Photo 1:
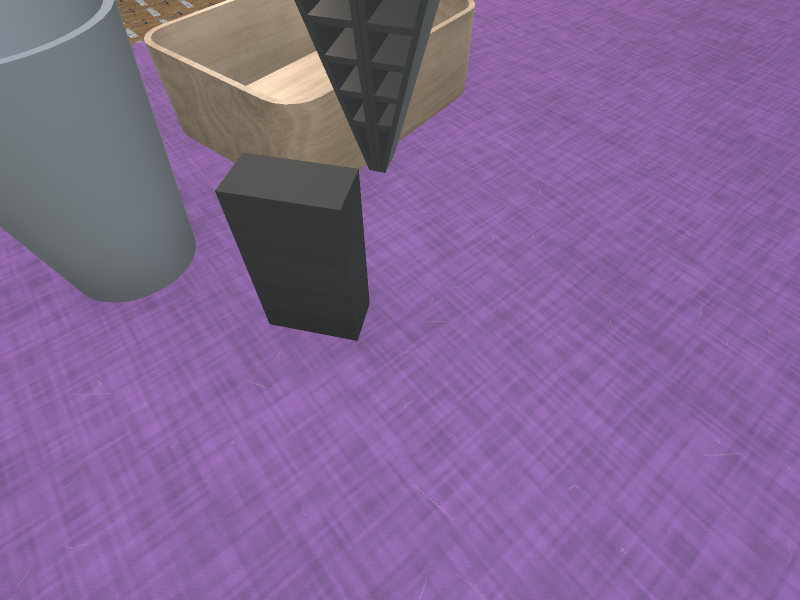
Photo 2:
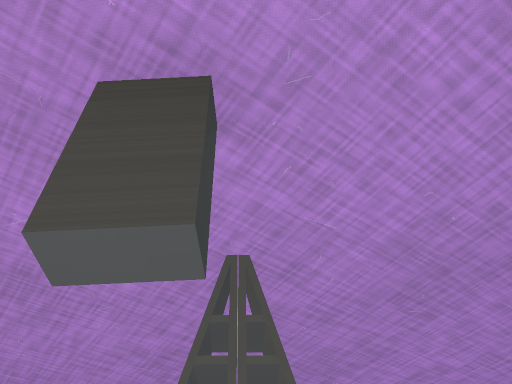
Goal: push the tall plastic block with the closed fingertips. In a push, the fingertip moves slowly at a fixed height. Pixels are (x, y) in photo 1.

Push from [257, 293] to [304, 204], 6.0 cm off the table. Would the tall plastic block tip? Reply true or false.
true
